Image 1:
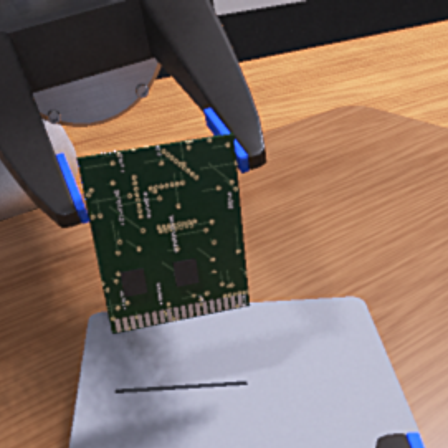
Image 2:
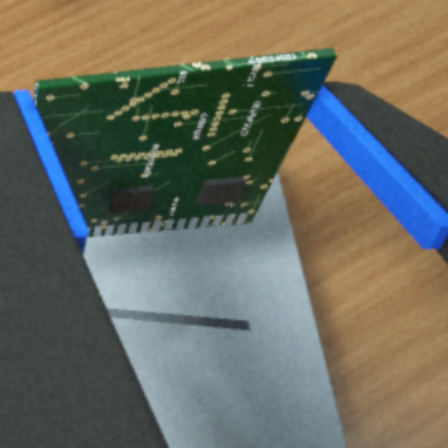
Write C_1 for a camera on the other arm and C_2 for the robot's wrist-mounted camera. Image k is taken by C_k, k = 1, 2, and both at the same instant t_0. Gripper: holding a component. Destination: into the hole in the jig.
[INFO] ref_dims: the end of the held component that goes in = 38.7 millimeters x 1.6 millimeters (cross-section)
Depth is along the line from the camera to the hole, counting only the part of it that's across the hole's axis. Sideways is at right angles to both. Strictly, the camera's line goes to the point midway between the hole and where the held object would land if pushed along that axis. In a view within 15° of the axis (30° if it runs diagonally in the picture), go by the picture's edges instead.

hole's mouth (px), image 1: [181, 387]
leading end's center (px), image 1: [182, 319]
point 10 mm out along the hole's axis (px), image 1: [179, 359]
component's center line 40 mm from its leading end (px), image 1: [159, 168]
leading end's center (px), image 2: [133, 229]
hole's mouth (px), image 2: [135, 315]
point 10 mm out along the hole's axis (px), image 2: [139, 284]
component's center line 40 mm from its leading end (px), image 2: [175, 92]
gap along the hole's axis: 24 mm
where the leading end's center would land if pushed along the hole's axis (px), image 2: [125, 308]
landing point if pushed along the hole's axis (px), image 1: [187, 389]
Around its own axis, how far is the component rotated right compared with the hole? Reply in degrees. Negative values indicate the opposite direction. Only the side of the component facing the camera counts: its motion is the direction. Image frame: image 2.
13
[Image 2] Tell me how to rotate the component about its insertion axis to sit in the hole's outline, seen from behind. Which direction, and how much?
Clockwise, 13 degrees
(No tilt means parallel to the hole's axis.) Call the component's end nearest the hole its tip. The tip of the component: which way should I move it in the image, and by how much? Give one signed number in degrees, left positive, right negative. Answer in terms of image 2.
-5°
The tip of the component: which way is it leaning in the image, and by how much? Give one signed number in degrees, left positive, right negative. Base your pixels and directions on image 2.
5°
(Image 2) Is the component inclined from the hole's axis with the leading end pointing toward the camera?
no
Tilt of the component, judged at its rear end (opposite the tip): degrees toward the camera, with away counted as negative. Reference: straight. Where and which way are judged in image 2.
9°
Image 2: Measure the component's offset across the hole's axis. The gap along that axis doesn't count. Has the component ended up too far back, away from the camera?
Yes
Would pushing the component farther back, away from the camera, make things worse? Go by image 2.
Yes
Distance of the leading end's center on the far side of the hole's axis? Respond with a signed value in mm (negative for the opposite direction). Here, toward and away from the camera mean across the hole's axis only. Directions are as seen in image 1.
-1
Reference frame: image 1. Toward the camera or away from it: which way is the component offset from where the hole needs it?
Toward
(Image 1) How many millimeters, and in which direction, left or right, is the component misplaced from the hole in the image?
2 mm, right
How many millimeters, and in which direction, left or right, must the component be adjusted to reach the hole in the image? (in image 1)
2 mm, left
